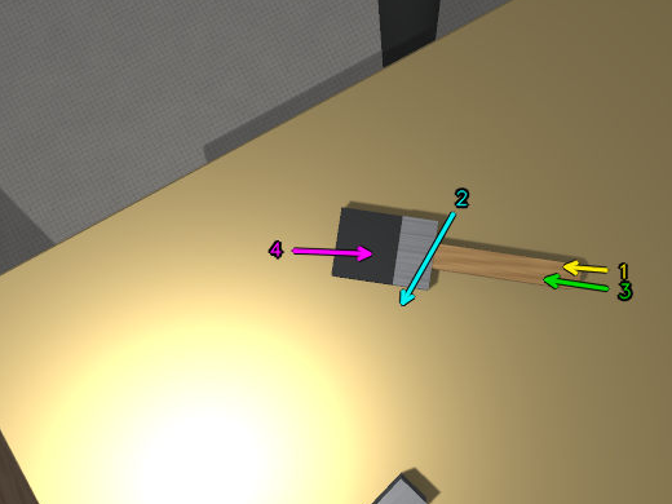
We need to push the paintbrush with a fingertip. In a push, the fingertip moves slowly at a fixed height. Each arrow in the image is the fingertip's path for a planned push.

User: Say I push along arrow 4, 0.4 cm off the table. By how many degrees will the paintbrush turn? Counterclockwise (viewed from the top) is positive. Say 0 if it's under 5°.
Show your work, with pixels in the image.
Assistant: The push goes from [294, 250] to [369, 253].
In the image, it goes mostly right.
The center of mass is at [431, 256].
The push's line passes through the center of mass.
Pushing right, through the center of mass, slides it with almost no turn.
Answer: 0
